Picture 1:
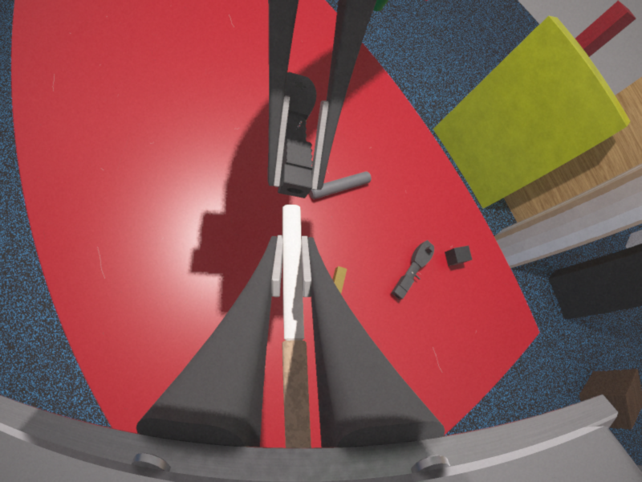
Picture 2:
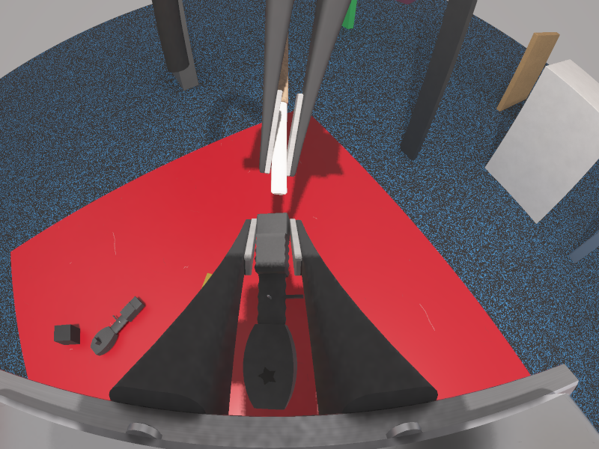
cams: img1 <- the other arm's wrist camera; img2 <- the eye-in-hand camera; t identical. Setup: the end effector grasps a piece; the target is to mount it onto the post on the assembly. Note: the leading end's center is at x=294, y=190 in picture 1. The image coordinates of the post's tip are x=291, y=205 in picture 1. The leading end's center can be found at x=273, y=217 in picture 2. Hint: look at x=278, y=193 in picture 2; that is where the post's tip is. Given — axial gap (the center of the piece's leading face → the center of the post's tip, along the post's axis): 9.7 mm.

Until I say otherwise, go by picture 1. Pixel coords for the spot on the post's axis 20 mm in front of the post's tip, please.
x=291, y=166

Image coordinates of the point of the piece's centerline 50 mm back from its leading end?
x=295, y=111

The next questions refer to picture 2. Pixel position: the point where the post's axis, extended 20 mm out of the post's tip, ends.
x=278, y=237

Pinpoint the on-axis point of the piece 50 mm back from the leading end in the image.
x=271, y=336

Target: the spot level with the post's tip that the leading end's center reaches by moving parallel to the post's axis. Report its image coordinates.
x=274, y=197

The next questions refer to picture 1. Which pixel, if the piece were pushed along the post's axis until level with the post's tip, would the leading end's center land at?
x=295, y=210

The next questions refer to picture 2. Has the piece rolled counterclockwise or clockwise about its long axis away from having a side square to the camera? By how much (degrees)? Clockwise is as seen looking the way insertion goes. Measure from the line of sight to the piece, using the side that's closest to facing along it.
counterclockwise, 10.9 deg

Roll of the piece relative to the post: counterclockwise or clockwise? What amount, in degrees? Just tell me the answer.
counterclockwise, 17.2 deg

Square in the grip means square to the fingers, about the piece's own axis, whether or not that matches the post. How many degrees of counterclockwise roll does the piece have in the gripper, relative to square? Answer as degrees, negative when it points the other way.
10.6

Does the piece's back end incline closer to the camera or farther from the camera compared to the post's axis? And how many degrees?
closer, 0.1 deg

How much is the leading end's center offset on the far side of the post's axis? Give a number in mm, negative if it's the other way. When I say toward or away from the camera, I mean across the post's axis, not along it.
3.2

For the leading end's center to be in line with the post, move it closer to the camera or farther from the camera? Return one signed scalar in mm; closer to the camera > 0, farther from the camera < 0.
3.2

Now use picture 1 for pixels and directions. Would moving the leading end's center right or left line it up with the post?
left
